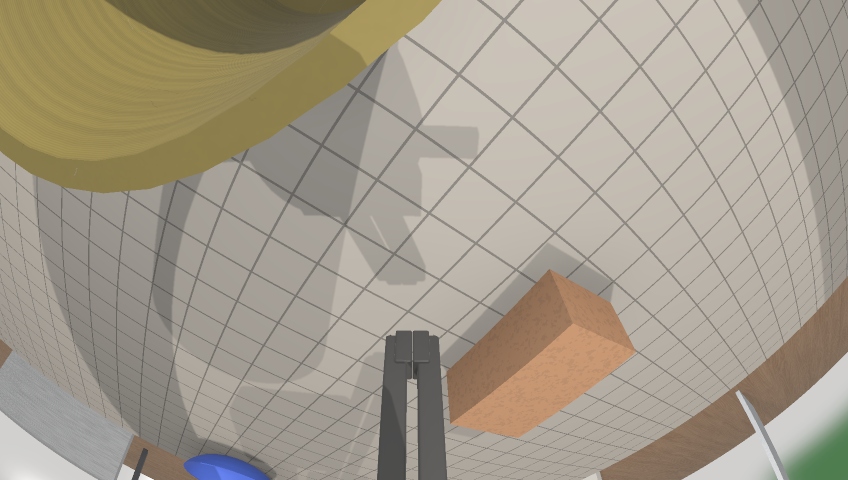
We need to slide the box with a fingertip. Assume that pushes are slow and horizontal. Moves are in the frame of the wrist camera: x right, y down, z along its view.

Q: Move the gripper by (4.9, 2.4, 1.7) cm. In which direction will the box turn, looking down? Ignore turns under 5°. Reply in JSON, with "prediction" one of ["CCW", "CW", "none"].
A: {"prediction": "none"}

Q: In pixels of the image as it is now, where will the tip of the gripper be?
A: (520, 376)

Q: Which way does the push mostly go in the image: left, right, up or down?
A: right

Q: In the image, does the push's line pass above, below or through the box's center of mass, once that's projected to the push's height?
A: Through it

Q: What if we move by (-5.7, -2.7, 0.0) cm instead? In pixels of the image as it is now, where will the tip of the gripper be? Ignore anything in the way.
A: (273, 269)
